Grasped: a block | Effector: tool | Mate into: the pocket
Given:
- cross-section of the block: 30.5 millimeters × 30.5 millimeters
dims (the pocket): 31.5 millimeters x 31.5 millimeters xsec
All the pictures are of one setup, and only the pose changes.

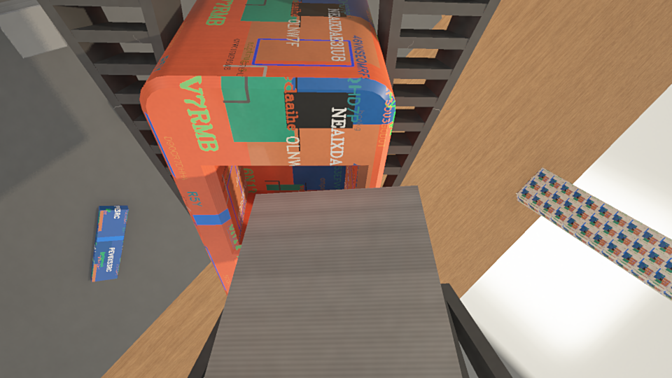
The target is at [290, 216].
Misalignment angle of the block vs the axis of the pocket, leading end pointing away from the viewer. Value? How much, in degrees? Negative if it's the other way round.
5

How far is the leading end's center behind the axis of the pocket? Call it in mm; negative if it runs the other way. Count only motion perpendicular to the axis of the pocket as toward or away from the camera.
-6.0

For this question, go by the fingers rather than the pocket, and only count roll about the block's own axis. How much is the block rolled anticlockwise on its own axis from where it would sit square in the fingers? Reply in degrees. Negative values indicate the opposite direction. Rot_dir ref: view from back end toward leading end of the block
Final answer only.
0

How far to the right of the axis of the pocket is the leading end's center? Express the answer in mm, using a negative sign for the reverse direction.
12.0
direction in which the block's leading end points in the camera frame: [0.02, -0.68, 0.73]

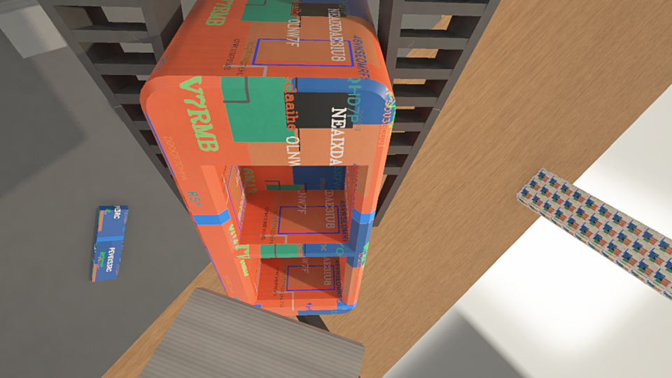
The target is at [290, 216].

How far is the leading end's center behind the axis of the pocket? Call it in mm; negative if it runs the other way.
3.2

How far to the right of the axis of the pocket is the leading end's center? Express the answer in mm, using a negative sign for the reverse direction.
-0.2
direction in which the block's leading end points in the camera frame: [0.30, -0.70, 0.65]

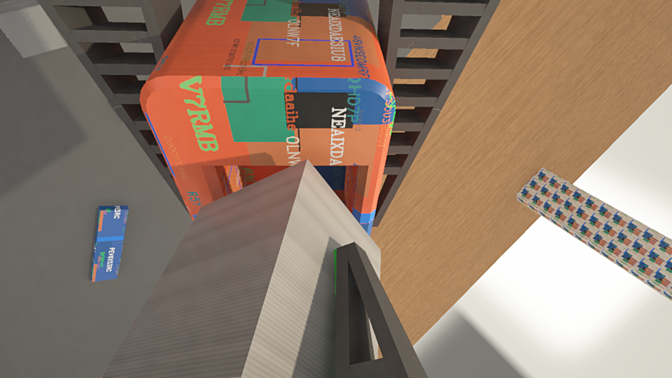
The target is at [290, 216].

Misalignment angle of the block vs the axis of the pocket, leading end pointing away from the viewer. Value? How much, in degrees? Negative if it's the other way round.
5

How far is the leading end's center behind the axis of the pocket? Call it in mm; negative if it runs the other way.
-2.7

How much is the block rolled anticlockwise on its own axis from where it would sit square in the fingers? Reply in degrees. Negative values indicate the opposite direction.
0

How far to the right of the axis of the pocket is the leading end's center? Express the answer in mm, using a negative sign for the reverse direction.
0.7
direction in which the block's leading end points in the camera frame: [0.12, -0.67, 0.73]

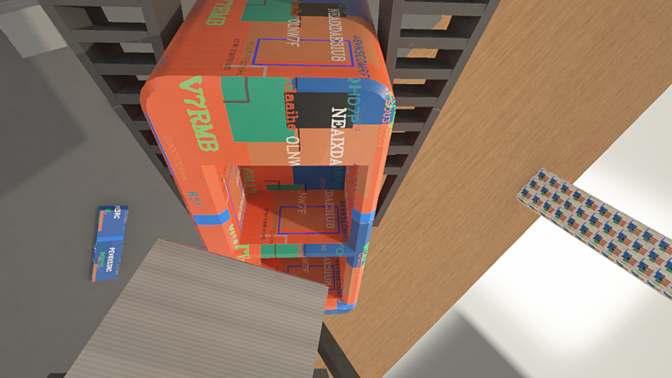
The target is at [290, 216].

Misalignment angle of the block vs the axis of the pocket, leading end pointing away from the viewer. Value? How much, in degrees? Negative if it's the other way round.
3

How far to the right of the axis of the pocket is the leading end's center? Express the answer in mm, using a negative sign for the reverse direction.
-9.3
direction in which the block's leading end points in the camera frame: [0.15, -0.67, 0.73]

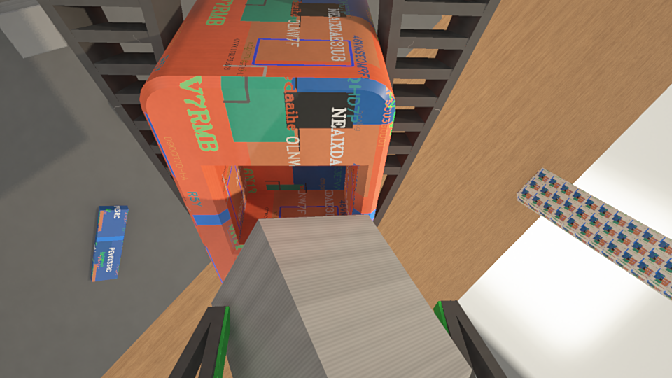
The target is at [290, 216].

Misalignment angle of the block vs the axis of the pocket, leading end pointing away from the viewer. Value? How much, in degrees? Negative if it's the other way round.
-2

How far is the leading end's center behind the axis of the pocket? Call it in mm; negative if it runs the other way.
4.4

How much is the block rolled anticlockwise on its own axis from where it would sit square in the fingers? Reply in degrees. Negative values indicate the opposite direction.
-30

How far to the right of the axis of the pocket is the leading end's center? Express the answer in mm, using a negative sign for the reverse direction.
0.5
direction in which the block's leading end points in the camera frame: [-0.45, -0.71, 0.53]

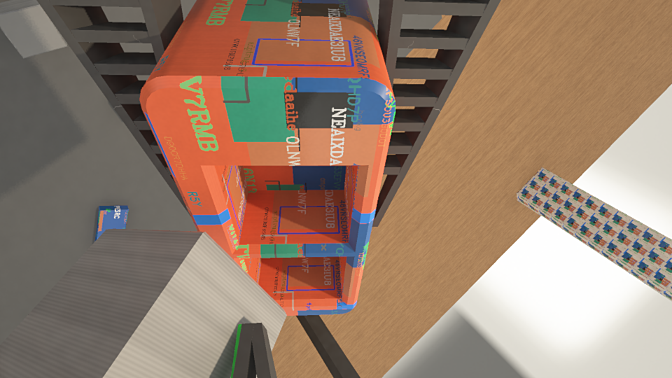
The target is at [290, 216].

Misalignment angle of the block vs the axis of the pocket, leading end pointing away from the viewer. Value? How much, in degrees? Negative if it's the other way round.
-7

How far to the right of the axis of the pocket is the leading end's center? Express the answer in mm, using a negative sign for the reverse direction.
-18.5
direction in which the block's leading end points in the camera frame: [0.31, -0.72, 0.62]

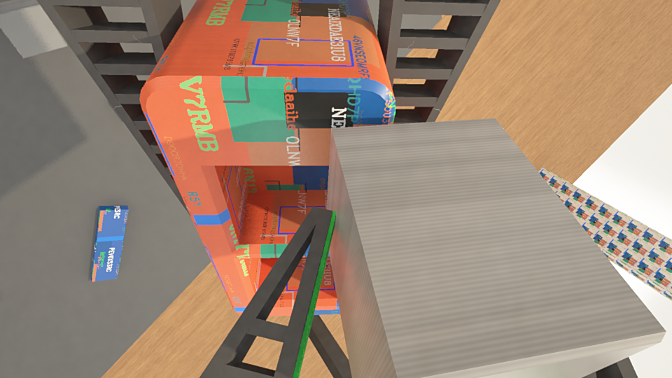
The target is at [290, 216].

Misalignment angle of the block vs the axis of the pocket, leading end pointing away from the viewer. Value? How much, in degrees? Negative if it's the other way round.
0

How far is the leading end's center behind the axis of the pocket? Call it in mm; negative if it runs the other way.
-14.8

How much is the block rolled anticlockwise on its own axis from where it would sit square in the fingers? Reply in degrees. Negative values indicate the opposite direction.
1

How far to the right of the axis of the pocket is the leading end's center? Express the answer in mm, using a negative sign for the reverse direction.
25.2
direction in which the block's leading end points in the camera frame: [-0.17, -0.73, 0.66]
